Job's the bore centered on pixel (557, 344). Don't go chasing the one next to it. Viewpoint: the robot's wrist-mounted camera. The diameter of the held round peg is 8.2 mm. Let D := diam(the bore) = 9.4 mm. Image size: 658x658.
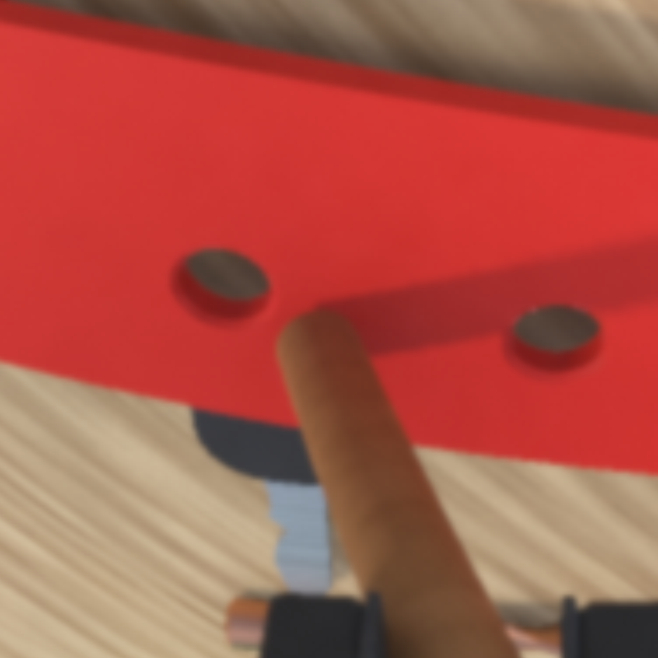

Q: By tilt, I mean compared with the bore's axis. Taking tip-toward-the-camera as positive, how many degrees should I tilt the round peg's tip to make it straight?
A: 17.6 degrees
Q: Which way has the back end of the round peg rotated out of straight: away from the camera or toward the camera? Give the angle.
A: Toward the camera, 17.6°
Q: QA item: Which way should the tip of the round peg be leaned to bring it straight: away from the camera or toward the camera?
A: The tip should be leaned 17.6° toward the camera.
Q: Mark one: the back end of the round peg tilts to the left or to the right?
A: right
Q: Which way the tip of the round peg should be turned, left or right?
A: It should be turned to the right.
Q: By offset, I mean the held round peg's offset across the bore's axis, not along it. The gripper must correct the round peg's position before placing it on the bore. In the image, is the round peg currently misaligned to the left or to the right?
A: To the left
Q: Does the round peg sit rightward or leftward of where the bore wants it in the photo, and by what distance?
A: Leftward, 23.1 mm
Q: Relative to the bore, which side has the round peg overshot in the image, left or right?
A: Left
